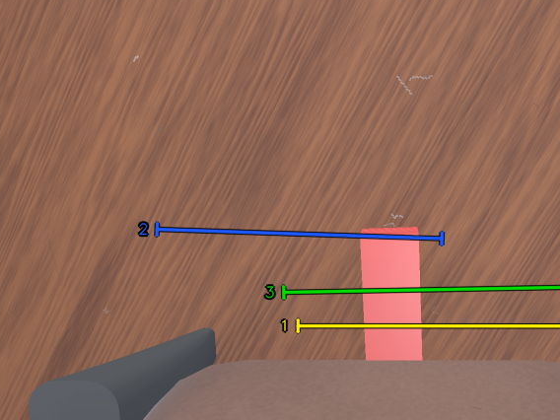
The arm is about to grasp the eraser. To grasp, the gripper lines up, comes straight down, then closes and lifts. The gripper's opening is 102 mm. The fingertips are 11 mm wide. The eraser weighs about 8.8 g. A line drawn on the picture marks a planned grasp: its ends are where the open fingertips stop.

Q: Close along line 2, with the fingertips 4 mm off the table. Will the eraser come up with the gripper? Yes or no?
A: No
